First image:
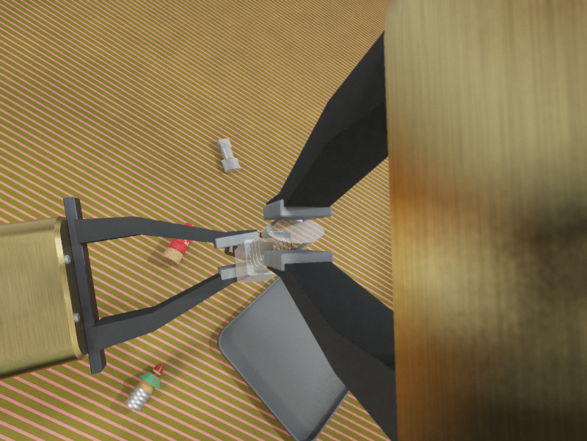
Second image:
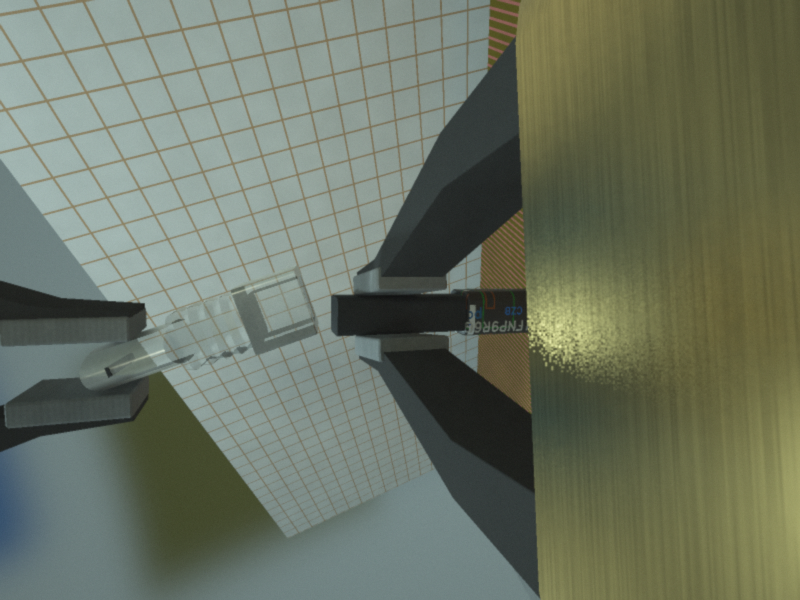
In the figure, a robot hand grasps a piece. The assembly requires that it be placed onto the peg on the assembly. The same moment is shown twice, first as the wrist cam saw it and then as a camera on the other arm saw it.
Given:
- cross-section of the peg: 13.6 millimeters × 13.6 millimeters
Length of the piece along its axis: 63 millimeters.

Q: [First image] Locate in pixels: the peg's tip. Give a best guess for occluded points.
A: (263, 252)
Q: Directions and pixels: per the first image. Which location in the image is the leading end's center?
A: (251, 265)
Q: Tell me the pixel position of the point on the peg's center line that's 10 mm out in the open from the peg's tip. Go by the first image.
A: (267, 252)
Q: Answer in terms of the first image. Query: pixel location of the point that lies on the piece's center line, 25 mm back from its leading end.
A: (266, 253)
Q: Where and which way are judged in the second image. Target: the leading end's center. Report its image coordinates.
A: (307, 297)
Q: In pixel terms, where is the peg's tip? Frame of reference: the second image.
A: (334, 315)
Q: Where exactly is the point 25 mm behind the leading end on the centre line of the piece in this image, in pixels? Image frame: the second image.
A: (231, 323)
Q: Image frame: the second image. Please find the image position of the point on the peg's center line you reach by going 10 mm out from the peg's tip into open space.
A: (305, 315)
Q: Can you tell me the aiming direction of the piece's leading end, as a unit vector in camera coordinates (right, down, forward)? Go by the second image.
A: [0.94, -0.33, 0.12]
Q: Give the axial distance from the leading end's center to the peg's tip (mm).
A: 10.7
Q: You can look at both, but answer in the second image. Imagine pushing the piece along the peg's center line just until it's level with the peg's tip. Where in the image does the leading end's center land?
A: (340, 297)
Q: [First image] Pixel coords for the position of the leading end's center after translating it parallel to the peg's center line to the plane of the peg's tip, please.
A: (248, 264)
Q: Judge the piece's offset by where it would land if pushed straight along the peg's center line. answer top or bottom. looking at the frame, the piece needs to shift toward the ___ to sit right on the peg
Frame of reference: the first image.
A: top
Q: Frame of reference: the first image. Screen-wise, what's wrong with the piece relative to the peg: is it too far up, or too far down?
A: It's too far down on the screen.
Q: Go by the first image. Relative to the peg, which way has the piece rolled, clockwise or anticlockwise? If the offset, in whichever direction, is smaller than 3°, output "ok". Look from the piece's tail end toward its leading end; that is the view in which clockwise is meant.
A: ok
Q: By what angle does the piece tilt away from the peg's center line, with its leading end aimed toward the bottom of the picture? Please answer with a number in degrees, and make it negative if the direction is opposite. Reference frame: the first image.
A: 20
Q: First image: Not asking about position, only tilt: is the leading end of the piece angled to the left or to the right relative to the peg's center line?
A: Left
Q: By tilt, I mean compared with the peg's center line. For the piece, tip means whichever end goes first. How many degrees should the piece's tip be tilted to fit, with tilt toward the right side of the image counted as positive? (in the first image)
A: 8°
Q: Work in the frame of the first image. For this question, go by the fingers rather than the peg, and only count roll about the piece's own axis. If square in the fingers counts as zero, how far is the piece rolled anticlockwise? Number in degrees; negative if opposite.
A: -2
